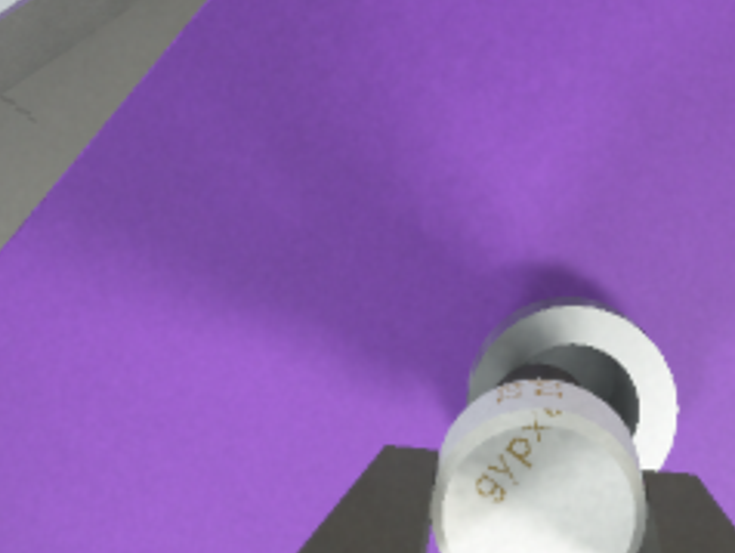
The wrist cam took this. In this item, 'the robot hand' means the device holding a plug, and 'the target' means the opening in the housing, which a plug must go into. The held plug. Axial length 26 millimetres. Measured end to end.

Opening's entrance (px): x=572, y=410
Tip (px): x=538, y=412
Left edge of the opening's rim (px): x=505, y=411
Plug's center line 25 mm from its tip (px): x=538, y=512
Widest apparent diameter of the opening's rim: 135 px
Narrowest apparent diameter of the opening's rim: 133 px
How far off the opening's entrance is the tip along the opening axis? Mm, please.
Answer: Can't tell exactly from nearly end-on: probably 0 to 8 mm. A look from the side would settle it.
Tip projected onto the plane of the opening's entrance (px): x=537, y=408
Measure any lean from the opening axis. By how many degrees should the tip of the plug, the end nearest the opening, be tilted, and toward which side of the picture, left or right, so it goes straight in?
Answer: 3° to the left
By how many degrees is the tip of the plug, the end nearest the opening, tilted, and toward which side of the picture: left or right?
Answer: 3° to the right
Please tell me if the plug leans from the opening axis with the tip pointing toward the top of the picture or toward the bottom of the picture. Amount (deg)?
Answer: Up, 8°
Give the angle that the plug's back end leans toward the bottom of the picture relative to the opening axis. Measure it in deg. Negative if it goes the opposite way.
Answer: 8
